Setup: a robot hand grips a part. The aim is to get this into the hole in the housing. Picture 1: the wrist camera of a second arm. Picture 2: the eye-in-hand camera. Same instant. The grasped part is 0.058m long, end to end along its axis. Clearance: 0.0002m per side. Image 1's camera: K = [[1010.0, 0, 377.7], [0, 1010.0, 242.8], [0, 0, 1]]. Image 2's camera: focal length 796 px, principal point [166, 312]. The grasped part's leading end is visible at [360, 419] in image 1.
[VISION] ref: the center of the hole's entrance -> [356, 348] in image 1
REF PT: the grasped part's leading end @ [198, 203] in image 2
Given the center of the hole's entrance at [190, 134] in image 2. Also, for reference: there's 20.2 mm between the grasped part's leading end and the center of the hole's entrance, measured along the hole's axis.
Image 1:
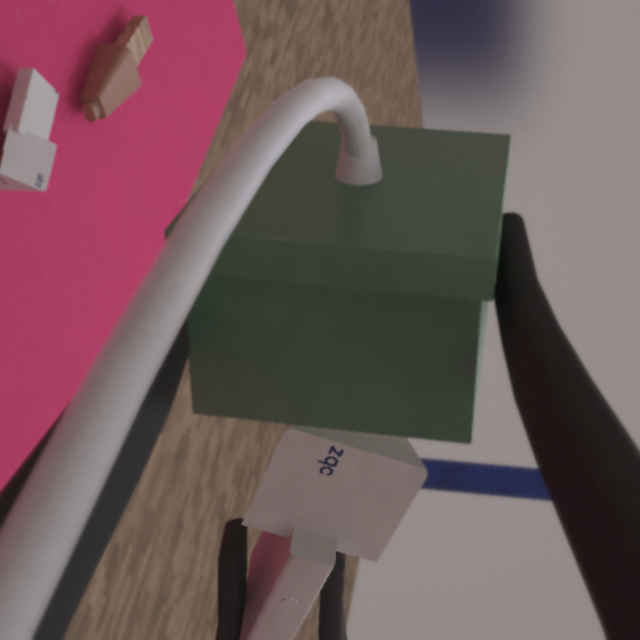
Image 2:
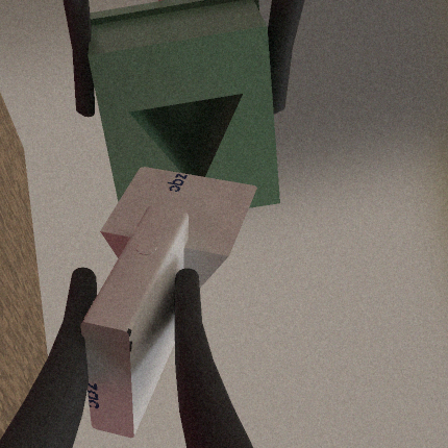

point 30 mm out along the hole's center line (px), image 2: [200, 189]
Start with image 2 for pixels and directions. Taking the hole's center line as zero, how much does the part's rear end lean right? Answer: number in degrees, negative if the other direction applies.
-21
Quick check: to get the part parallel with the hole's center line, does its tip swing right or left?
left
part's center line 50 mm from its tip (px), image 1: [274, 586]
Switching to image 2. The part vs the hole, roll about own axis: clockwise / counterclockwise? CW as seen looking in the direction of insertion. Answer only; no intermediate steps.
clockwise
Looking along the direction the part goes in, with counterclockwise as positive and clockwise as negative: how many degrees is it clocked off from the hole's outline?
-9°
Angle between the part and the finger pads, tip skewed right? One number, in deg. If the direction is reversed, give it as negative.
18
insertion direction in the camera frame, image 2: [-0.05, -0.58, 0.82]
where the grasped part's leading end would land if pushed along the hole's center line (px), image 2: [191, 165]
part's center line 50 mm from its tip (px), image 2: [123, 353]
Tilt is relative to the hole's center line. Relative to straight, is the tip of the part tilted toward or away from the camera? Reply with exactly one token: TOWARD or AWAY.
TOWARD
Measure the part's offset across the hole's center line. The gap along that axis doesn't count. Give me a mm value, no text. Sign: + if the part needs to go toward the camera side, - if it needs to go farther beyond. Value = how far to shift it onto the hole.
8.4
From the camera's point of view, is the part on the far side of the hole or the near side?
The far side
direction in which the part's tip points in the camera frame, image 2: [0.30, -0.65, 0.70]
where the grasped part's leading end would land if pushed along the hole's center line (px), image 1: [361, 322]
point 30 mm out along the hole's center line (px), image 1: [355, 493]
